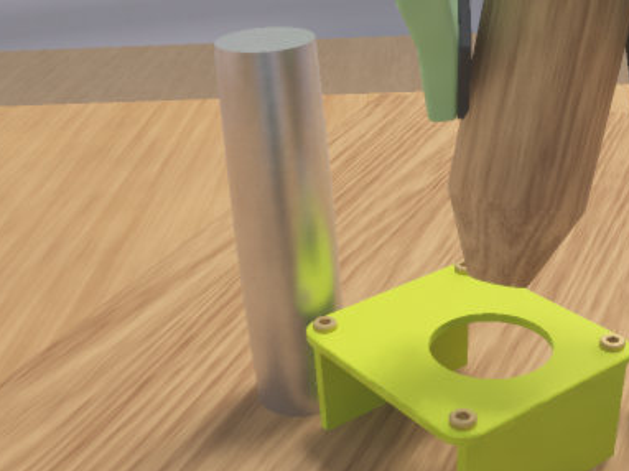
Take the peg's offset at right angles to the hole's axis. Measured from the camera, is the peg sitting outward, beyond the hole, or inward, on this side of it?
Inward
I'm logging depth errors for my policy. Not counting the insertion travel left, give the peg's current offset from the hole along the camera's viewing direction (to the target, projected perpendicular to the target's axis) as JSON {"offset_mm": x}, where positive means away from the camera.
{"offset_mm": -11.8}
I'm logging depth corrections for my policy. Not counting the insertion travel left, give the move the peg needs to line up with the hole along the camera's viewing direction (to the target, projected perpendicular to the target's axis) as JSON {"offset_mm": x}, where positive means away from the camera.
{"offset_mm": 11.8}
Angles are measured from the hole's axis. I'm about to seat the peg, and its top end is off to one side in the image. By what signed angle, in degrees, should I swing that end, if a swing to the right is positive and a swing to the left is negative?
-10°
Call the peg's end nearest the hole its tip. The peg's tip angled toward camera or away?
toward
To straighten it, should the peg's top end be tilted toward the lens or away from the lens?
Toward the lens, 20 degrees.
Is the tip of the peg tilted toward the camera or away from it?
toward
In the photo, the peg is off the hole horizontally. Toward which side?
The right side
